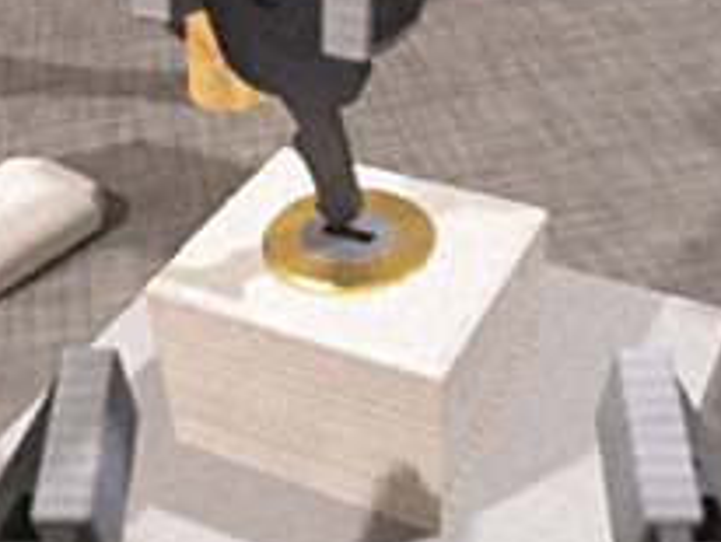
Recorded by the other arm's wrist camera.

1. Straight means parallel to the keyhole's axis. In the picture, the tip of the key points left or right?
right

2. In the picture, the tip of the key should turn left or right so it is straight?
left

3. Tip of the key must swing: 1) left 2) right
1

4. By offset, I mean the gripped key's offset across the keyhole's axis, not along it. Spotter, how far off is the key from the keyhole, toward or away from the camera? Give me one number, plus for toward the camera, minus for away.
-2.9 mm

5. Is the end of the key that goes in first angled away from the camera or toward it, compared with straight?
away

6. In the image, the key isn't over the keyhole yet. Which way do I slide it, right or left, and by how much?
Right, 0.9 mm
